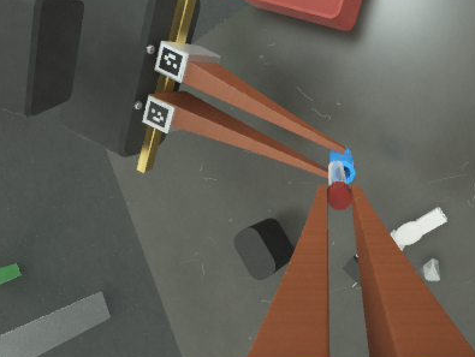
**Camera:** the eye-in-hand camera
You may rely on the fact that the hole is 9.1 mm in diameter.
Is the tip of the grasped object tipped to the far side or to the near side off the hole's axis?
far side
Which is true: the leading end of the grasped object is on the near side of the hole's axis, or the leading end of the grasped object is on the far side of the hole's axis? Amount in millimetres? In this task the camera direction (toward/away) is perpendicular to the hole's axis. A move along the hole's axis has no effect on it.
near side, 8 mm
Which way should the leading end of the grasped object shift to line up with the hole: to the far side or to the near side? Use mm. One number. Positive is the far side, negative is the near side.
8
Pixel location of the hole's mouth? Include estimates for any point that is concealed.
(342, 173)
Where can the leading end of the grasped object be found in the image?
(335, 167)
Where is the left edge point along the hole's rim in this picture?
(335, 174)
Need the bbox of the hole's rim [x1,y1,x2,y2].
[335, 166, 350, 180]
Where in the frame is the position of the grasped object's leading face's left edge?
(329, 167)
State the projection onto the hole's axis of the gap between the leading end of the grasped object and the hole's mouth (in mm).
8 mm
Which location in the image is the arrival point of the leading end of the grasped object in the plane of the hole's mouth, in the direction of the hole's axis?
(335, 162)
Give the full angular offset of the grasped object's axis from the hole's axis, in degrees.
4°
